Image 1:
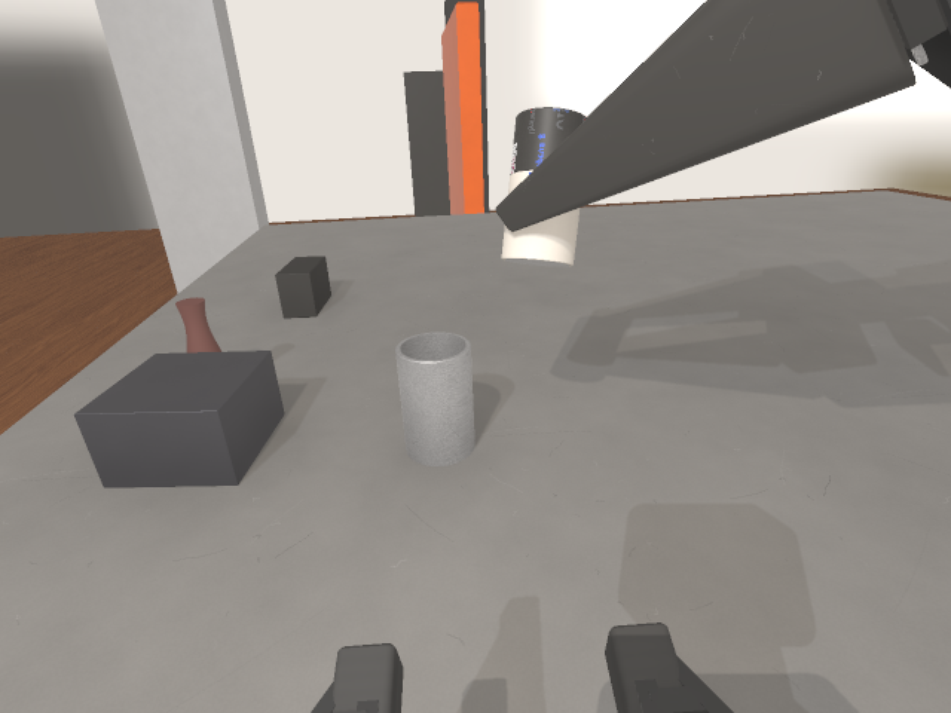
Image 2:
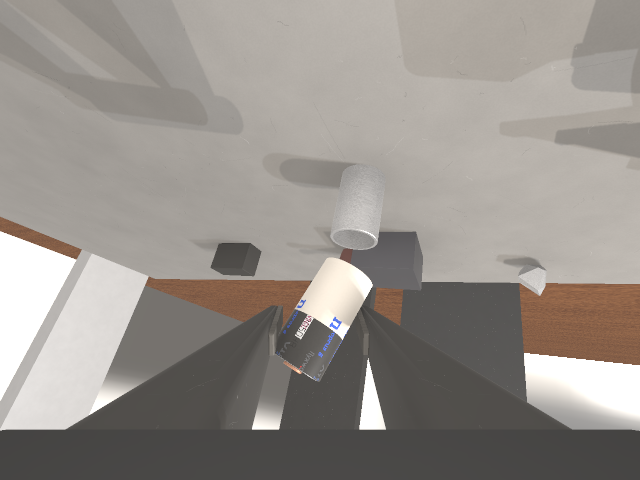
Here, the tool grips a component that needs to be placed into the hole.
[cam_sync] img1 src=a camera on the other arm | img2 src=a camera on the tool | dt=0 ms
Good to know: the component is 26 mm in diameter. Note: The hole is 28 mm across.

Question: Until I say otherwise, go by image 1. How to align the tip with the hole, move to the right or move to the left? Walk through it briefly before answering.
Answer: Tip at (536, 263), hole at (433, 346)
Gap along the axis ≈ 38.9 mm
Pushed straight in, it lands at (535, 360)
Its miss has a component of 101.6 px to the right
Scale that way ≈ 2.45 px/mm
Offset = 101.6 / 2.45 = 41.5 mm
=> Left

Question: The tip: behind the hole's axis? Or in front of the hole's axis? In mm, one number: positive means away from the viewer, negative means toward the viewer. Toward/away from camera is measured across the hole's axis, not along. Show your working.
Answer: Image 1: tip at (536, 263), hole at (433, 346)
Image 2: tip at (348, 272), hole at (353, 239)
Let g be the gap along the axis, d the offset away from image 1's camera, and s the offset to the right in image 1
s ≈ 41.5 mm
In image 1 it looks 27.3 mm out along the axis: 0.92 g + 0.4 d - 0.04 s = 27.3
In image 2 it looks 0.4 mm across the axis (right is positive): -0.93 d - 0.37 s = 0.4
Solving: g = 38.8 mm, d = -16.9 mm
=> -16.9

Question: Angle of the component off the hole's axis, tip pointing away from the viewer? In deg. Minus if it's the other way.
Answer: -19
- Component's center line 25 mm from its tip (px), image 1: (544, 192)
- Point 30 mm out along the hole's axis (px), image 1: (428, 277)
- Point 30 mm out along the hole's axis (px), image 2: (346, 282)
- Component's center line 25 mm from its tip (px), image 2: (322, 316)
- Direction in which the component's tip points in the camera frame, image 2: [0.52, -0.78, 0.34]
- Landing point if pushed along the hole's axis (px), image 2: (359, 205)
